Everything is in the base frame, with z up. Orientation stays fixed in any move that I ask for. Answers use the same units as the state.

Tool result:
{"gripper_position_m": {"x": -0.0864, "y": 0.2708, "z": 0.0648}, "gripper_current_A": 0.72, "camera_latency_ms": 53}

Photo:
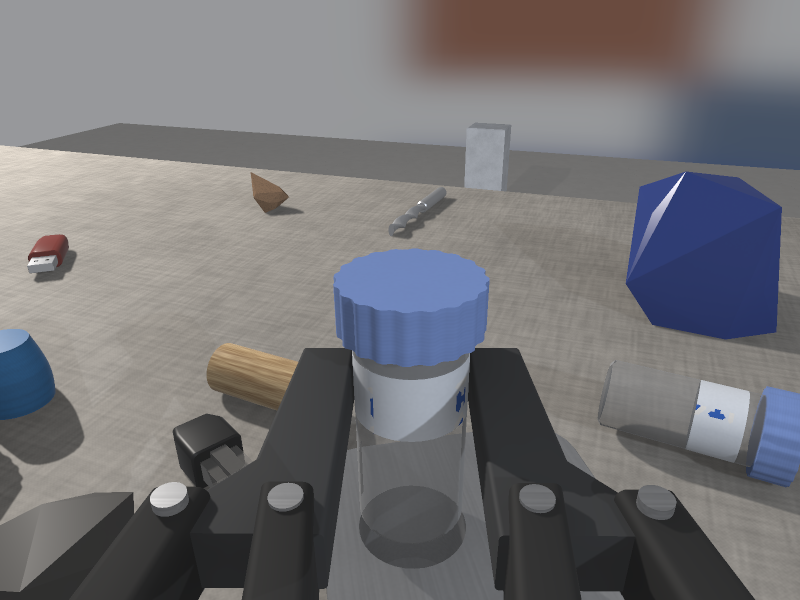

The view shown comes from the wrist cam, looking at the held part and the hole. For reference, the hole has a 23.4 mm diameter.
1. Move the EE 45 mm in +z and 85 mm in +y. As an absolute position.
{"x": -0.0864, "y": 0.3558, "z": 0.1098}
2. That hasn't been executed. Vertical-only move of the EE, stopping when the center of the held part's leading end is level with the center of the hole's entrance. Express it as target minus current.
{"x": 0.0000, "y": 0.0000, "z": -0.0051}
